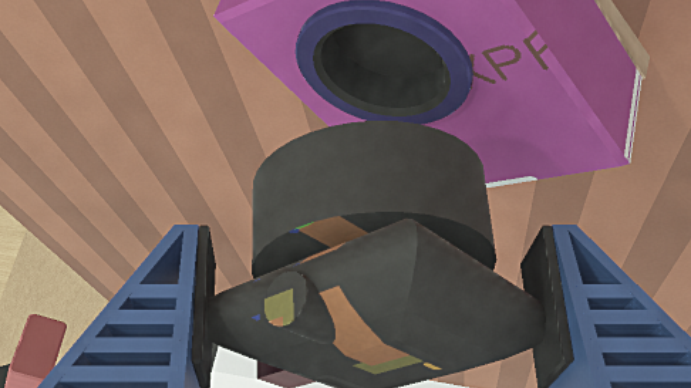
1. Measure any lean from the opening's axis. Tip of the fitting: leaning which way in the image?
Left
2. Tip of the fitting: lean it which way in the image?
Right
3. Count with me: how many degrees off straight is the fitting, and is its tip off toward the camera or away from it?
3.5 degrees, away from the camera.
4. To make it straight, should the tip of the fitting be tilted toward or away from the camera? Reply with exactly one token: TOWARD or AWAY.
TOWARD
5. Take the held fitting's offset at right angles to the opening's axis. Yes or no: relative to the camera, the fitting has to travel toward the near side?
Yes
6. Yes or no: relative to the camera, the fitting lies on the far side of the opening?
Yes
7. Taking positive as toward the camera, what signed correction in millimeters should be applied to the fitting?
+6.2 mm
